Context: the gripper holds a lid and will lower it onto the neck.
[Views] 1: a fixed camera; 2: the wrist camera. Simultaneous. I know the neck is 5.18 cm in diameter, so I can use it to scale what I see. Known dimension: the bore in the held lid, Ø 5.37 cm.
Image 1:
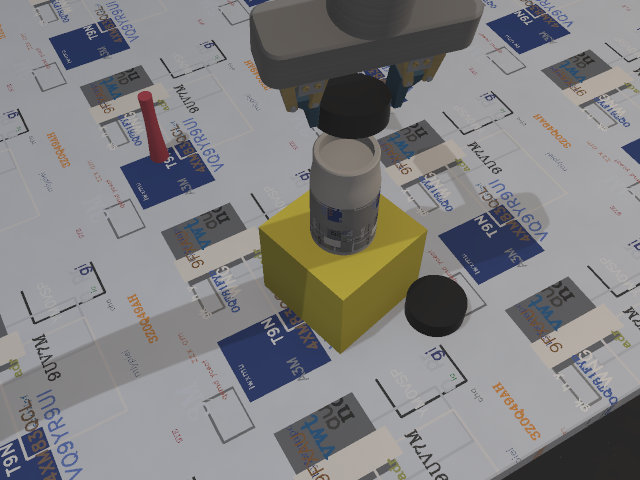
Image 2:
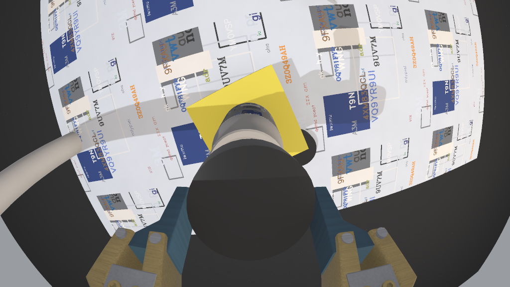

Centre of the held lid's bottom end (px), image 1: (350, 116)
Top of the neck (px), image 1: (346, 149)
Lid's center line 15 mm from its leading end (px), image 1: (351, 98)
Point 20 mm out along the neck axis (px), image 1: (347, 131)
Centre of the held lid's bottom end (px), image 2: (249, 193)
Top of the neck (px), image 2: (246, 167)
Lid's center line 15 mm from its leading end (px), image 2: (251, 206)
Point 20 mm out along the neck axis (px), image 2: (246, 183)
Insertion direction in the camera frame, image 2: [0.00, -0.33, 0.94]
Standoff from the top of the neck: 33.2 mm
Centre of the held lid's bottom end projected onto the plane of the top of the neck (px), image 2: (250, 166)
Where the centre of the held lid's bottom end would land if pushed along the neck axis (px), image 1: (348, 148)
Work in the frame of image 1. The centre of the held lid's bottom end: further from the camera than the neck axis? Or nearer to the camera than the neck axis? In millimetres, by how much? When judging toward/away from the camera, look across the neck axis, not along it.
Further, 2.0 mm
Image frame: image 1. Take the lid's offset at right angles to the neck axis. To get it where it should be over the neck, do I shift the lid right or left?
left
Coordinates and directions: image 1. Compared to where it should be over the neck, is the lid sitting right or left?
right
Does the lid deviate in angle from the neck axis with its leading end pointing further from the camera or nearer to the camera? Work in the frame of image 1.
Nearer
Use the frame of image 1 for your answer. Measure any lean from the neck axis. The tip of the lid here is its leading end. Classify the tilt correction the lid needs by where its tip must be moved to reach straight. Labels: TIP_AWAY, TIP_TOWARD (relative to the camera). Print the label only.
TIP_AWAY
